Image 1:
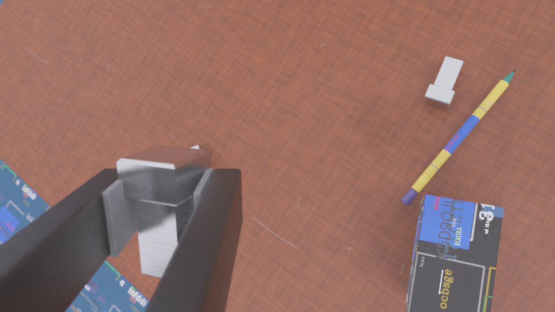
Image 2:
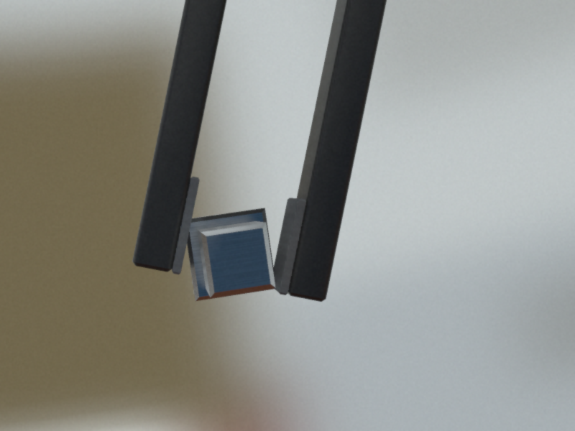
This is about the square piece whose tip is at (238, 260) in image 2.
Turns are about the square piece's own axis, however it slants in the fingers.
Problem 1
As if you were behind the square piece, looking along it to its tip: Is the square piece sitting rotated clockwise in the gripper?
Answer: Yes
